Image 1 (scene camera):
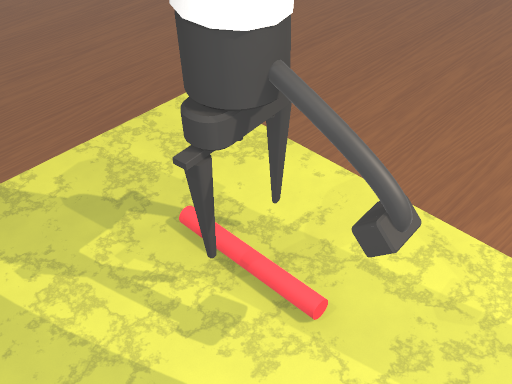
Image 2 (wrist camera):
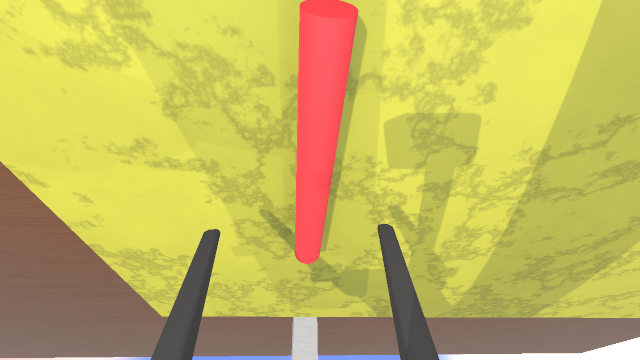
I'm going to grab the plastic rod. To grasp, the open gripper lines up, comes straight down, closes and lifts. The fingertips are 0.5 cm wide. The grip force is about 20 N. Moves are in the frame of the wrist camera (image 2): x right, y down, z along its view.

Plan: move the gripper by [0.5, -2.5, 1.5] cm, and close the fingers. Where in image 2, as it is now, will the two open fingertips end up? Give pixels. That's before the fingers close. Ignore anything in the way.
[239, 176] and [381, 172]

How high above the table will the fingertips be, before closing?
0.5 cm

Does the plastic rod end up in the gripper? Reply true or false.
true
